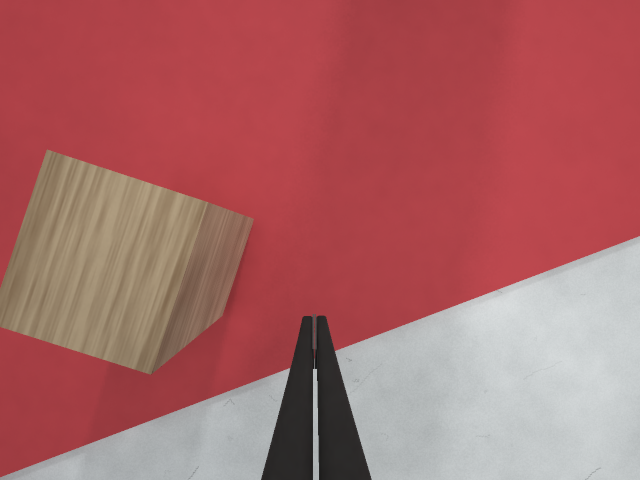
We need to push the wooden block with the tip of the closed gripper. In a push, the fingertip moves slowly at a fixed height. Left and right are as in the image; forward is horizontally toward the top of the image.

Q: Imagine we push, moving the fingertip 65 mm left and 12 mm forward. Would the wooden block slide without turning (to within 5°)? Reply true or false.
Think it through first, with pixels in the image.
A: The push goes from (314, 323) to (145, 292).
In the image, it goes mostly left.
The center of mass is at (159, 256). Projected to the push's height, it's at (163, 255).
The push's line passes below the center of mass.
Pushing left, below the center of mass, turns it clockwise.
Answer: false

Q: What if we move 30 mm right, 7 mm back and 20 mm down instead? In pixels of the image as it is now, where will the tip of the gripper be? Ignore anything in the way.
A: (381, 326)

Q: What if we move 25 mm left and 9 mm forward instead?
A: (250, 300)

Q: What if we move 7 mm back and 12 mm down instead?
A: (314, 332)
